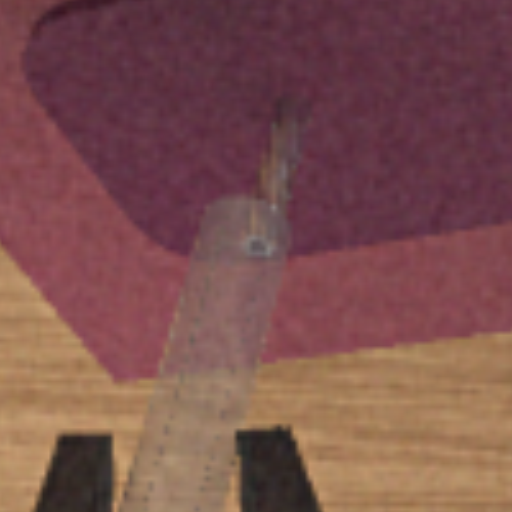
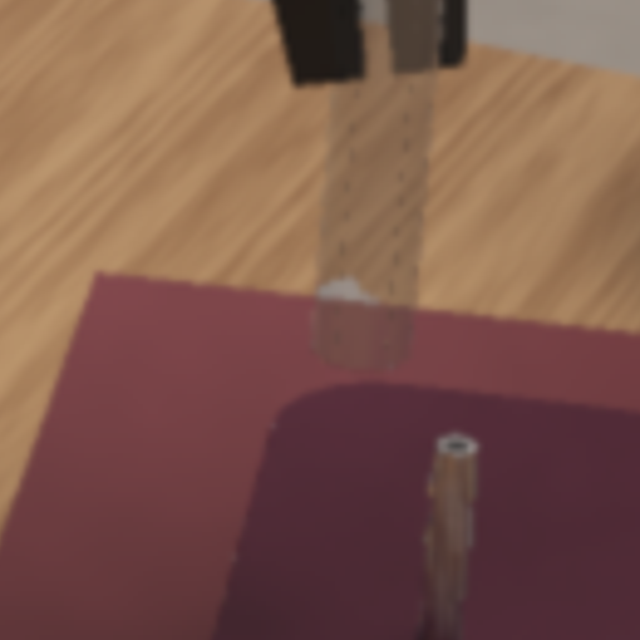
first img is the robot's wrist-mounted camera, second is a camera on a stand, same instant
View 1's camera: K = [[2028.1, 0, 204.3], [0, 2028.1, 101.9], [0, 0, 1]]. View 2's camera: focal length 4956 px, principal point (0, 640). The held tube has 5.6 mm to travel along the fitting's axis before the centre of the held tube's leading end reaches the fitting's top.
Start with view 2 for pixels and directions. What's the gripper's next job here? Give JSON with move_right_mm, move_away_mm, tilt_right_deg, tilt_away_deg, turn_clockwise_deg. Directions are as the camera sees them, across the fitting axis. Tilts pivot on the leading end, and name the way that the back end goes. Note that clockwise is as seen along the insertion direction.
{"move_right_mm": 9.0, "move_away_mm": -5.7, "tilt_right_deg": 0, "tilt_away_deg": 0, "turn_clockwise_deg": 0}
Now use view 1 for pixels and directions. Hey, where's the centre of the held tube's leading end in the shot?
(248, 223)
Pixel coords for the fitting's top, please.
(257, 246)
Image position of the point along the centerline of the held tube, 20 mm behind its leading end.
(203, 391)
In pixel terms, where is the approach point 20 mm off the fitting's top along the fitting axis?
(215, 406)
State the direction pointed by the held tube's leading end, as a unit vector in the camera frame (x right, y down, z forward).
[0.22, -0.73, 0.65]
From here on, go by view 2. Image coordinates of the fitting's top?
(457, 445)
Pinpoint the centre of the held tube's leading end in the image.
(361, 349)
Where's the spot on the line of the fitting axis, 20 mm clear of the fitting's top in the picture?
(477, 238)
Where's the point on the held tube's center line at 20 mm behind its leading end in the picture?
(378, 141)
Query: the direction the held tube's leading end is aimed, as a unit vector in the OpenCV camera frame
[-0.04, 0.86, 0.51]
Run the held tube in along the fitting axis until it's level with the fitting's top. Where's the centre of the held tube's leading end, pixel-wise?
(356, 406)
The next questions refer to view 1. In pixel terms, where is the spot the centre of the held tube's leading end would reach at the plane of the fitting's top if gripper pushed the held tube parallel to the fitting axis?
(259, 180)
